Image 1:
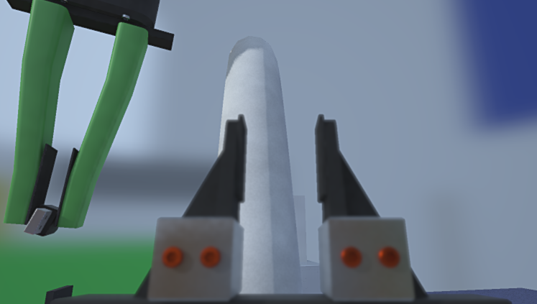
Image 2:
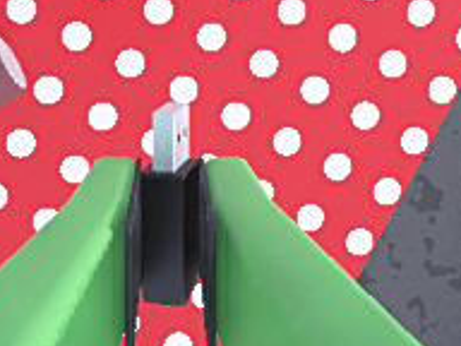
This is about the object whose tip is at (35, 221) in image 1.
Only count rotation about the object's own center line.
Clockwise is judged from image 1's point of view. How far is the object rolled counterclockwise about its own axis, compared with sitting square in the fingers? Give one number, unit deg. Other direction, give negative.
-14.9
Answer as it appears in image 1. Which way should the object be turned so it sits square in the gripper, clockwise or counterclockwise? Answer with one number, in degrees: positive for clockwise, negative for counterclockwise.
-14.9
